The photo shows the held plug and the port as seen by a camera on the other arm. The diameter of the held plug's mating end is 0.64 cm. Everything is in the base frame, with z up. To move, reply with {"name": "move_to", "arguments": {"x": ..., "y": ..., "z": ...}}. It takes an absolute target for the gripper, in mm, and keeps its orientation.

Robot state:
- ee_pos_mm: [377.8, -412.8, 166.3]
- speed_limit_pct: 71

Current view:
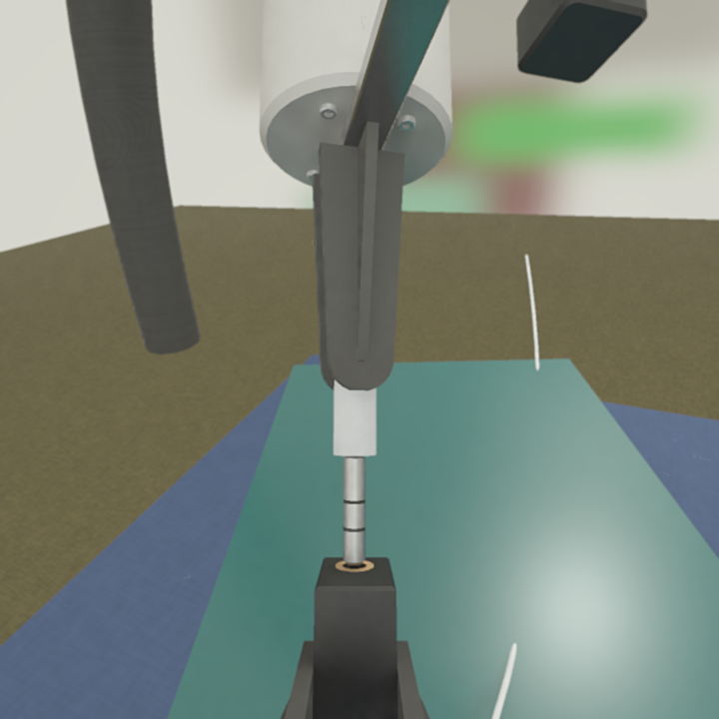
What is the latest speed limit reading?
71%
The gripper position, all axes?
[377.8, -412.8, 166.3]
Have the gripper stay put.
{"name": "move_to", "arguments": {"x": 377.8, "y": -412.8, "z": 166.3}}
